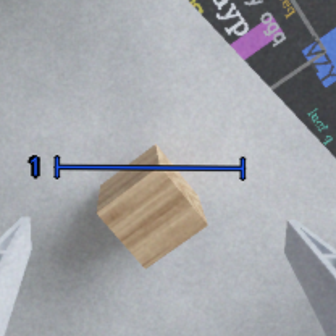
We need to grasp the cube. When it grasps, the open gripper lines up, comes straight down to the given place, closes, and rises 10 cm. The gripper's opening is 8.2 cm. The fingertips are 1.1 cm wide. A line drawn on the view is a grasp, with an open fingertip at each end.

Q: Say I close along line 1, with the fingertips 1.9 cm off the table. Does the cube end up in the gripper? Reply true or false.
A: false
